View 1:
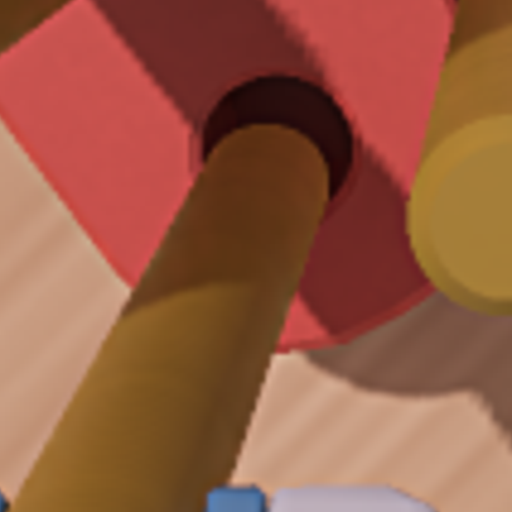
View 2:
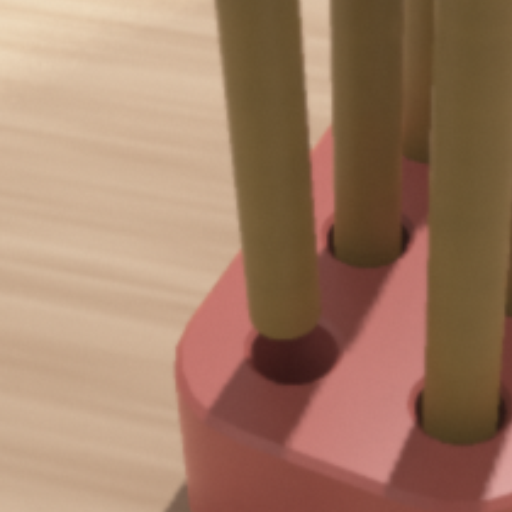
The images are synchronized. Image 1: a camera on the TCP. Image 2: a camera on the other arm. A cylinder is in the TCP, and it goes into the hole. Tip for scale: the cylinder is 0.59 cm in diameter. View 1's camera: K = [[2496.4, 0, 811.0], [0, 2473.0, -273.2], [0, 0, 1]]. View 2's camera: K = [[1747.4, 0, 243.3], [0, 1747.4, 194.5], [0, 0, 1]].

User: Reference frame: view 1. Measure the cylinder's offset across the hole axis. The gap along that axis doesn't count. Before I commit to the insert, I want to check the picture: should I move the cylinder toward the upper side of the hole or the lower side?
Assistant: Move it toward the upper side in the picture.
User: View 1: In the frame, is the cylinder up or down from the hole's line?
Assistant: It's down from the line in the frame.
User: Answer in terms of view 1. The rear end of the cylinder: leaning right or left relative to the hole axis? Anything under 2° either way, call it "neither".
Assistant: neither
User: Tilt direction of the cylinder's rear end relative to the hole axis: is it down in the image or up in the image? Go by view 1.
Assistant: down
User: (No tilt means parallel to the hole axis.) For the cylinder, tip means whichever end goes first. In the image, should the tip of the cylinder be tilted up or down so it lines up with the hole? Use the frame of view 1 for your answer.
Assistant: down
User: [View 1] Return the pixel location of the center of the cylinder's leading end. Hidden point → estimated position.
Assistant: (266, 182)
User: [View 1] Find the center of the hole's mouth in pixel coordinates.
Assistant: (275, 151)
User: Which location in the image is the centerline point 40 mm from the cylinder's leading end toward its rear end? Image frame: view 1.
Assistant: (124, 496)
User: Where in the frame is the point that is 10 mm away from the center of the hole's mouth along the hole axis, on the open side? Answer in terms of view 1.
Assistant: (251, 197)
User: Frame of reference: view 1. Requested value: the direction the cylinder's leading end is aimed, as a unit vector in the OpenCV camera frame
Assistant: [-0.11, -0.07, 0.99]
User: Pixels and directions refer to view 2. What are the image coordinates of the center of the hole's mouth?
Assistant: (293, 347)
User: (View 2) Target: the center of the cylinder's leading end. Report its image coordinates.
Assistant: (285, 317)
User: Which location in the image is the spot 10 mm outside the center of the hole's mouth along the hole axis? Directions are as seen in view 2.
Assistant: (289, 262)
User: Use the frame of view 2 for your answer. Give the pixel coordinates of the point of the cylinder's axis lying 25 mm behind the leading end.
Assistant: (264, 82)
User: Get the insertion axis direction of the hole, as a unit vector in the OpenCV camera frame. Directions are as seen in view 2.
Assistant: [0.05, 0.73, 0.68]
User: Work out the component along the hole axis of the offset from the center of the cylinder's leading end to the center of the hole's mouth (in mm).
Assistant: 4.0 mm
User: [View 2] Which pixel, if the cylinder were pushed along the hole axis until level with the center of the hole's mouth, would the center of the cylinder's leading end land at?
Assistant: (287, 350)
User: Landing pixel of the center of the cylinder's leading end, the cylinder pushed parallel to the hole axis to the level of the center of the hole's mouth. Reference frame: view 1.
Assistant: (275, 164)
